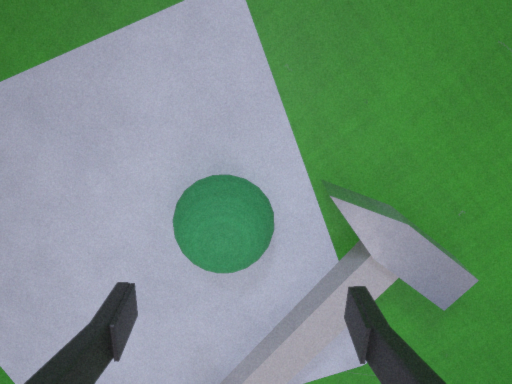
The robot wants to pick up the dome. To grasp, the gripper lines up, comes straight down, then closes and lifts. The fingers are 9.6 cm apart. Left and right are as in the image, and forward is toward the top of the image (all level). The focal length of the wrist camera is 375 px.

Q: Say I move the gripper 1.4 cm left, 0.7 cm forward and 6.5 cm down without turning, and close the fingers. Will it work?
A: Yes.

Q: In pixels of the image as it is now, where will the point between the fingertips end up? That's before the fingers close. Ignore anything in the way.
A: [220, 224]

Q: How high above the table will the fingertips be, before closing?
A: 0.3 cm
